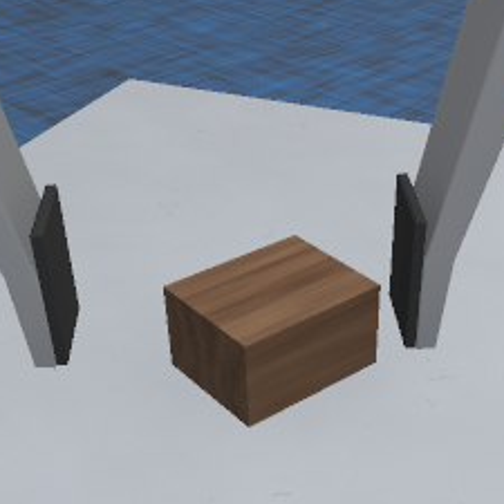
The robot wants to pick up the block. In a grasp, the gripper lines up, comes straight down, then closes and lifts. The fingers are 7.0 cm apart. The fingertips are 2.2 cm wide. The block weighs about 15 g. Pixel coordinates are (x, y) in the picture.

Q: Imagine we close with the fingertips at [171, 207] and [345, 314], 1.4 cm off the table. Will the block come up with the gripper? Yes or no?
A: No
